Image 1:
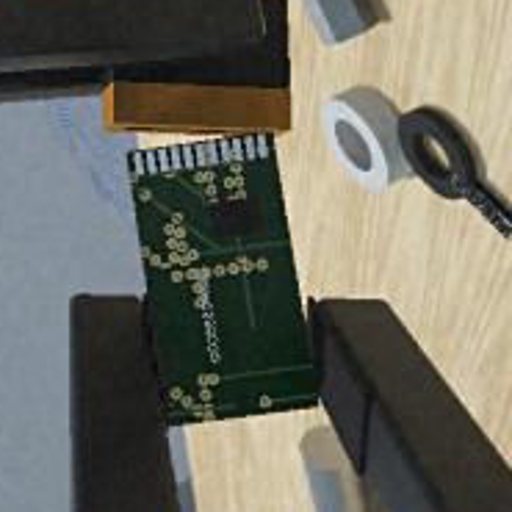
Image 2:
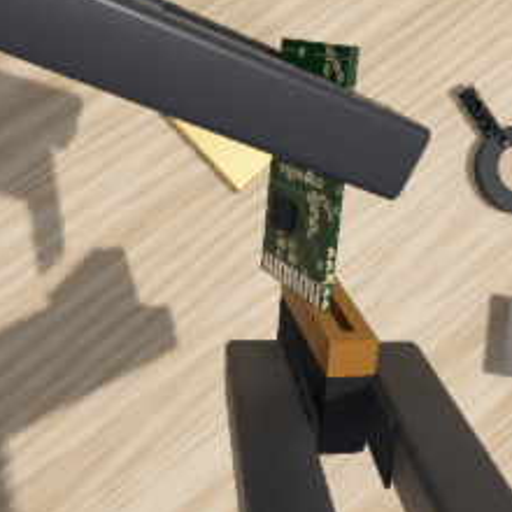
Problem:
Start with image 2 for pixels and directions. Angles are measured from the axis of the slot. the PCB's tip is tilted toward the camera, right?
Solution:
yes

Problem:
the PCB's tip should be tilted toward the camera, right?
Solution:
no

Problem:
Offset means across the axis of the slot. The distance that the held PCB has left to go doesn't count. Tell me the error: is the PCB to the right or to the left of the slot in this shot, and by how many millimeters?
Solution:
To the left, 6.1 millimeters

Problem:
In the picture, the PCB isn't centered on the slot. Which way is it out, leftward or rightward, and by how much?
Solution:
Leftward, 6.1 mm

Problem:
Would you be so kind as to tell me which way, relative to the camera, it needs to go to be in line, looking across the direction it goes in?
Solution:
Away from the camera

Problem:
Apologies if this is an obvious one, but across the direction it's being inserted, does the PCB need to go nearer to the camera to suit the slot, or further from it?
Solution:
further
